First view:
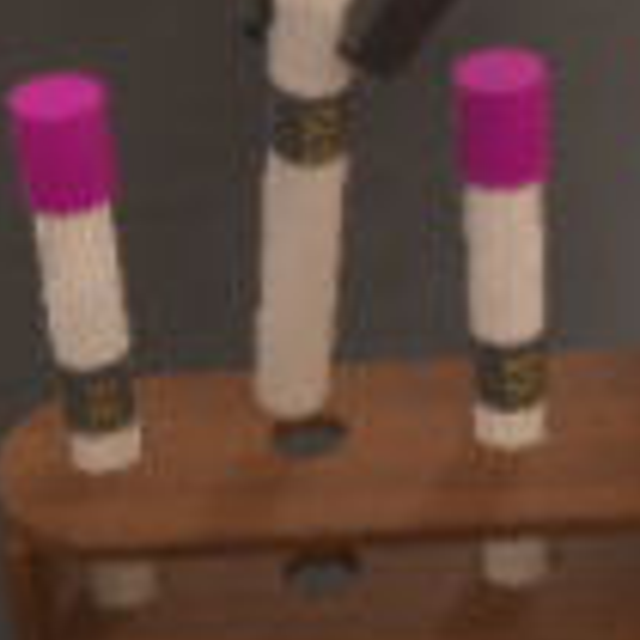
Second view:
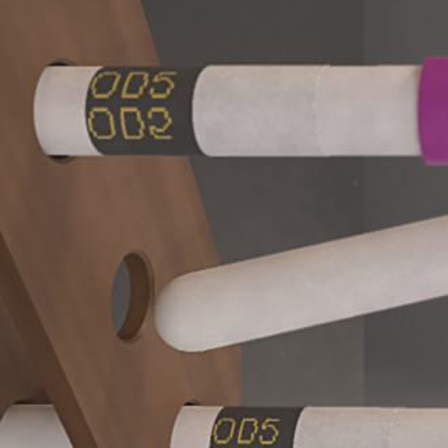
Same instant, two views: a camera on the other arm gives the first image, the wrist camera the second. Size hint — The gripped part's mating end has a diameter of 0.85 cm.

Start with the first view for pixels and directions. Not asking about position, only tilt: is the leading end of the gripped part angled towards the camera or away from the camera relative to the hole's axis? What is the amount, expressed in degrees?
Away, 12°

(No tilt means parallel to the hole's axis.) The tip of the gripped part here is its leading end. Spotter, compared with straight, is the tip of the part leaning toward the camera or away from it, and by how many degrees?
Away from the camera, 12°

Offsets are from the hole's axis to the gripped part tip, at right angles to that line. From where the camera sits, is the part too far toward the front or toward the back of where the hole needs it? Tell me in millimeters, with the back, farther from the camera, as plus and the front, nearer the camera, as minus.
+2 mm

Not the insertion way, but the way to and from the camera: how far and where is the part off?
2 mm too far from the camera

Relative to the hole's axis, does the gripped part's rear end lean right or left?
Right

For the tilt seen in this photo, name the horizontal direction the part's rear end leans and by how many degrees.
Right, 6°
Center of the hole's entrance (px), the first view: (308, 433)
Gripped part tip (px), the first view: (291, 407)
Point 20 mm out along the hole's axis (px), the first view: (295, 295)
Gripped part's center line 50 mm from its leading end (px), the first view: (310, 89)
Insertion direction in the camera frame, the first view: [0.05, 0.86, 0.52]
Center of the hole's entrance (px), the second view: (133, 296)
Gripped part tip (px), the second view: (157, 320)
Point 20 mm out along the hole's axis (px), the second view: (315, 297)
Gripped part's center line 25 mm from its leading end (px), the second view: (385, 269)
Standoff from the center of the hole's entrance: 3 mm
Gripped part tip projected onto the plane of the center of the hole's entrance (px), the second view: (131, 320)
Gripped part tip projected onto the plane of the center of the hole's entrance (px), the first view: (293, 426)

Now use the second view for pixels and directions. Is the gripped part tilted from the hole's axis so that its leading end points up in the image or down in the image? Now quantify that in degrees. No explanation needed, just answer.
Down, 13°

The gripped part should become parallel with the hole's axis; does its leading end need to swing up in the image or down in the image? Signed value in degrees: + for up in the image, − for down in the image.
+13
